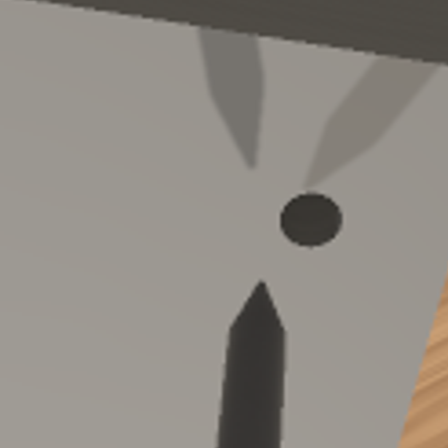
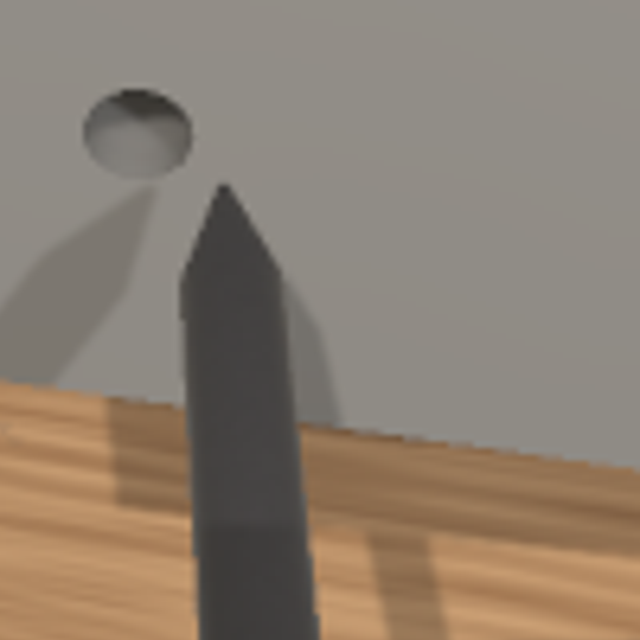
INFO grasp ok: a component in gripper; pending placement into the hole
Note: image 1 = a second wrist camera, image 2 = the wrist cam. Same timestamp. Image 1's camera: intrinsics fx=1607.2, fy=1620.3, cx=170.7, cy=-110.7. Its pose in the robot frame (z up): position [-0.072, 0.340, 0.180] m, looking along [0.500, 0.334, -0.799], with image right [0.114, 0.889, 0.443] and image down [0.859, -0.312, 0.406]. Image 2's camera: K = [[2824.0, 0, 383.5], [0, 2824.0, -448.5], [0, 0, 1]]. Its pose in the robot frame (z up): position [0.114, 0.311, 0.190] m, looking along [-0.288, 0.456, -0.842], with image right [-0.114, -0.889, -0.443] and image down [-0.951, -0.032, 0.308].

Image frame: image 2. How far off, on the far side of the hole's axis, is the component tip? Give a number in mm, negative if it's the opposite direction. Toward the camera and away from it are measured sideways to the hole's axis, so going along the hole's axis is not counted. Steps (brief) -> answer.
Image 2: leading end at (223, 189), hole at (138, 135)
Image 1: leading end at (261, 284), hole at (311, 220)
Let g be the gap along the axis, d the offset away from image 2's camera, and s the offset to the right in image 2
s ≈ 5.0 mm
In image 2 it looks 2.3 mm out along the axis: 0.6 g + 0.8 d - 0.02 s = 2.3
In image 1 it looks 5.3 mm out along the axis: 0.56 g - 0.8 d - 0.23 s = 5.3
Solving: g = 7.6 mm, d = -2.7 mm
Answer: -2.7
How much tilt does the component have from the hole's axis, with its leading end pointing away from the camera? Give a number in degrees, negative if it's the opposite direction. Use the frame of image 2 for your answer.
1
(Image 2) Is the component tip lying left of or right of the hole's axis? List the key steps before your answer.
Leading end at (223, 189), hole at (138, 135)
Gap along the axis ≈ 7.6 mm
Pushed straight in, it lands at (231, 104)
Its miss has a component of 88.7 px right
Scale that way ≈ 17.66 px/mm
Offset = 88.7 / 17.66 = 5.0 mm
Answer: Right
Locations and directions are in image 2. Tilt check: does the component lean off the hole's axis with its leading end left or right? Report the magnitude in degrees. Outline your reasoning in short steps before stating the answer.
Leading end at (223, 189)
30 mm back along its center line: (257, 609)
If it were straight, that would be at (186, 612)
The difference has a component of 70.0 px right
At about 22.48 px/mm, that's 70.0 / 22.48 = 3.1 mm
Its tail end leans asin(3.1 / 30) = 6° that way, so its leading end points left
Answer: Left, 6 degrees
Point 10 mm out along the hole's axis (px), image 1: (320, 280)
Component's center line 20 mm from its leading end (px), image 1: (250, 427)
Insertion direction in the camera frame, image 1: [0.00, -0.37, 0.93]
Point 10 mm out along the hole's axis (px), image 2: (123, 248)
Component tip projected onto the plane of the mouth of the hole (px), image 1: (257, 238)
